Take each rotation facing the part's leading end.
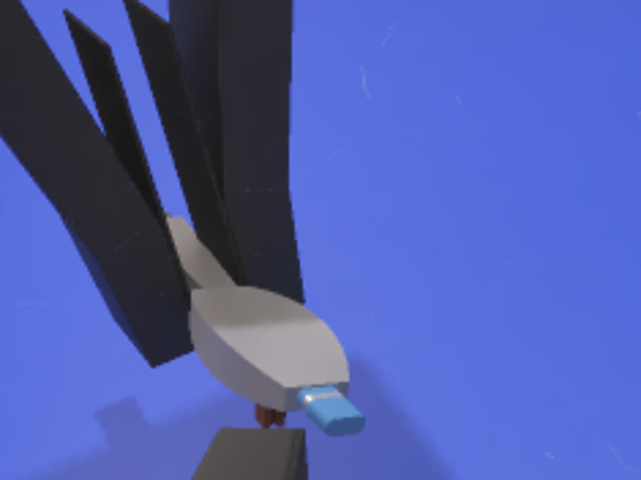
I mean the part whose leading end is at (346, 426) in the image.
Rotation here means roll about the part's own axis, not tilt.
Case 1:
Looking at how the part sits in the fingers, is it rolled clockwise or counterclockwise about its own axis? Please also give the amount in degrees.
clockwise, 20°

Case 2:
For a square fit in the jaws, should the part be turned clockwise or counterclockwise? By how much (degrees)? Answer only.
counterclockwise, 20°
